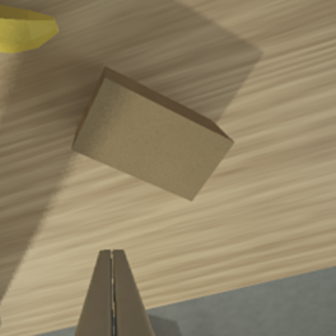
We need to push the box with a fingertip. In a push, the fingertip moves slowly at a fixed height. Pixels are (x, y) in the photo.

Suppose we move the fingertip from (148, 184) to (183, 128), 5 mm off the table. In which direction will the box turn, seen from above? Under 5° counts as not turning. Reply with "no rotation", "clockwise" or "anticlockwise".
anticlockwise
